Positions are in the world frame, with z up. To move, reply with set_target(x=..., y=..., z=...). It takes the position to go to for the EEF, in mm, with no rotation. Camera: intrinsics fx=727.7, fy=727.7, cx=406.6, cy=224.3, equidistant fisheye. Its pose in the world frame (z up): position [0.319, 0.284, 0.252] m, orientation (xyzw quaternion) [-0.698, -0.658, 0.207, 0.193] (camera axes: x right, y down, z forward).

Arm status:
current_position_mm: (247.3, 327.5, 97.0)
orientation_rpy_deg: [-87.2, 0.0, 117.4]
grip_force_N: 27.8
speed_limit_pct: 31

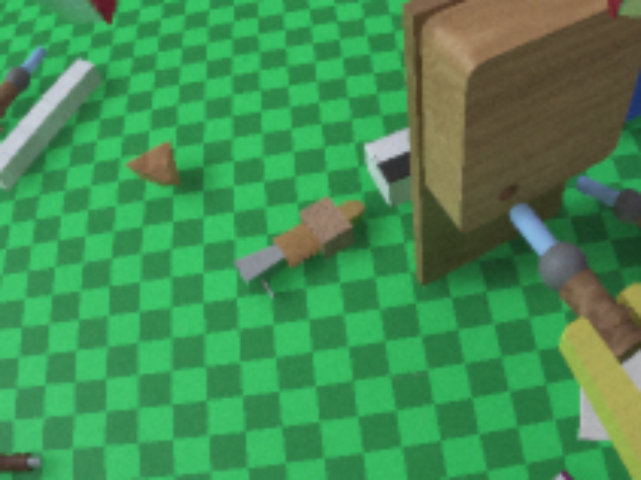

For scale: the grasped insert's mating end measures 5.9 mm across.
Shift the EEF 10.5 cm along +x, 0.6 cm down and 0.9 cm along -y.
set_target(x=352.3, y=318.5, z=91.0)
